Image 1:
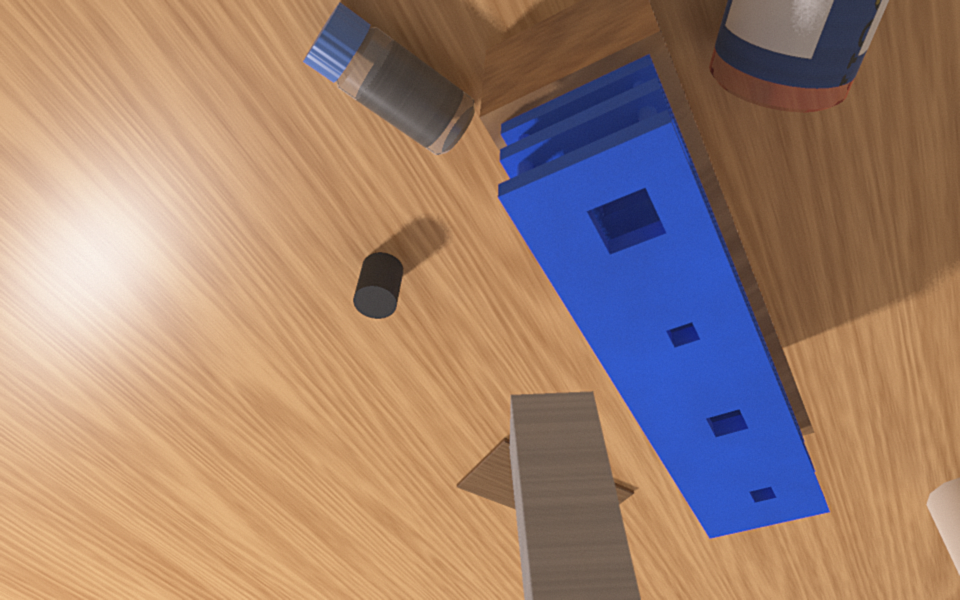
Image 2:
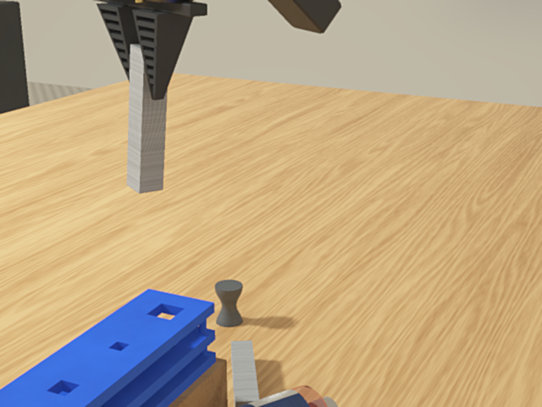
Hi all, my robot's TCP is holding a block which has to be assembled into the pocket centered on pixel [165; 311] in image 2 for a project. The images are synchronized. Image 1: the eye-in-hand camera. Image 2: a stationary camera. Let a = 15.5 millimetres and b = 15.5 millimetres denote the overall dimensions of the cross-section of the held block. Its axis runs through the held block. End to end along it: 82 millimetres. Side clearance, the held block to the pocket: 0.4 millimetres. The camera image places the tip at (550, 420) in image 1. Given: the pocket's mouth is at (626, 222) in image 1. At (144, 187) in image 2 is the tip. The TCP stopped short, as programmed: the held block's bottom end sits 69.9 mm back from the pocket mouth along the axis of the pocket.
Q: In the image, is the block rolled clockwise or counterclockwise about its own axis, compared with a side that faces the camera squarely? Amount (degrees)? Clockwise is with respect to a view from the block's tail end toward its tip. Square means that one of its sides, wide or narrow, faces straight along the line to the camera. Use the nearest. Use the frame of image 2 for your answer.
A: counterclockwise, 29°
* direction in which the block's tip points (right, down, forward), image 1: [-0.04, -0.63, 0.78]
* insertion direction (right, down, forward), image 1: [0.04, -0.66, 0.75]

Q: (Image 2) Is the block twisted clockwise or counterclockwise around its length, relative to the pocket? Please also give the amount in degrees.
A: clockwise, 28°

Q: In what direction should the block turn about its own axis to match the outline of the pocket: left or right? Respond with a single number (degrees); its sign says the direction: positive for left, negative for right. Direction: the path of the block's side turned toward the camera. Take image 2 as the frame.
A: -28

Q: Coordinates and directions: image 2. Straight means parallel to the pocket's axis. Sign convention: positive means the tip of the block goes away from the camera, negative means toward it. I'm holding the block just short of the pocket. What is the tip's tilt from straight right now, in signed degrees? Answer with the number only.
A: 3

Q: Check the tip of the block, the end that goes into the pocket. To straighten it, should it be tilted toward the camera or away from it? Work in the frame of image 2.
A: Toward the camera
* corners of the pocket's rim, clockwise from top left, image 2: (146, 314), (161, 303), (184, 308), (170, 319)

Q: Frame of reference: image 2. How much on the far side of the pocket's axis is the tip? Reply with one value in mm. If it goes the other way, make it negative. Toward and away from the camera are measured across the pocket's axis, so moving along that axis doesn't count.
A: 21

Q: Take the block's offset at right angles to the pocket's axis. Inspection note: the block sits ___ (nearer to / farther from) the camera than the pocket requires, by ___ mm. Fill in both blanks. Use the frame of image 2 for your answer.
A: Farther from, 21 mm
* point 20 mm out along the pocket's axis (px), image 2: (164, 280)
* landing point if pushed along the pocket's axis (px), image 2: (150, 297)
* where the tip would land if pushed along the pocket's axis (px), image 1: (542, 213)
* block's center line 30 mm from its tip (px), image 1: (572, 560)
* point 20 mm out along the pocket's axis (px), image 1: (635, 269)

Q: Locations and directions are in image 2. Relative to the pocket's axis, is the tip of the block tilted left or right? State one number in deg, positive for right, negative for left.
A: -5
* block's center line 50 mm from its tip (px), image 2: (147, 104)

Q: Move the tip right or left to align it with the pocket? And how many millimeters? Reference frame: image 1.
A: right, 22 mm

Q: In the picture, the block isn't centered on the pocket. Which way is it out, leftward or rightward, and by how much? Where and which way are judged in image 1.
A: Leftward, 22 mm
